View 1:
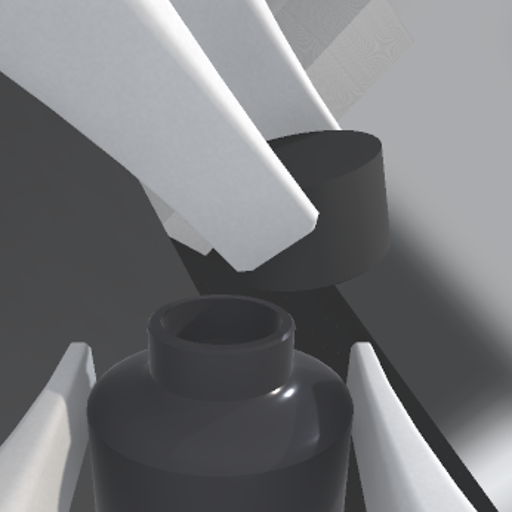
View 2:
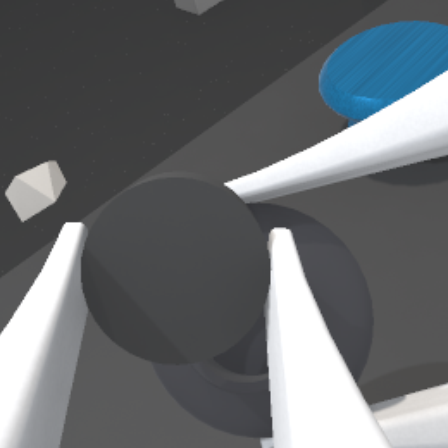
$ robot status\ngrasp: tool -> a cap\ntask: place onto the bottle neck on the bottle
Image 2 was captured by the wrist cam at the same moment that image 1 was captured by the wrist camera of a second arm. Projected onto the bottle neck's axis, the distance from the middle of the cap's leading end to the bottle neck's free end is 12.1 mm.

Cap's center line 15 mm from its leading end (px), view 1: (295, 180)
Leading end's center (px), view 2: (180, 253)
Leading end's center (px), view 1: (307, 251)
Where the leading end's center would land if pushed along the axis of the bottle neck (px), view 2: (193, 254)
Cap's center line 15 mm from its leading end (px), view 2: (177, 267)
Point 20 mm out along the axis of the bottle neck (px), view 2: (227, 334)
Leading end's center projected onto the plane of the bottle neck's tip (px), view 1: (304, 307)
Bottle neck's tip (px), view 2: (243, 325)
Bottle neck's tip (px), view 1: (221, 319)

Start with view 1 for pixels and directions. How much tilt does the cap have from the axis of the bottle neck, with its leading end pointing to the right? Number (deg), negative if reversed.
13

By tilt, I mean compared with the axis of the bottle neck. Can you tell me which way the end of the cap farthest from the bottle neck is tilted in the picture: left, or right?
Left

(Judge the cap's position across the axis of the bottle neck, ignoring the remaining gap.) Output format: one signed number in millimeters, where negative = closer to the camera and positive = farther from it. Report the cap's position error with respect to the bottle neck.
7.5

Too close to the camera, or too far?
Too far.
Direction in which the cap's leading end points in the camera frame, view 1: [0.21, 0.84, 0.50]

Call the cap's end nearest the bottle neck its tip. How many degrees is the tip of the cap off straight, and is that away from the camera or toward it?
9°, away from the camera
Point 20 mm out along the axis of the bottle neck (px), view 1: (221, 219)

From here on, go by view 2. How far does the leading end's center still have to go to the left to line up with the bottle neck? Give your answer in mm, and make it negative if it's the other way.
-10.8

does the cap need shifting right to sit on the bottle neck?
yes
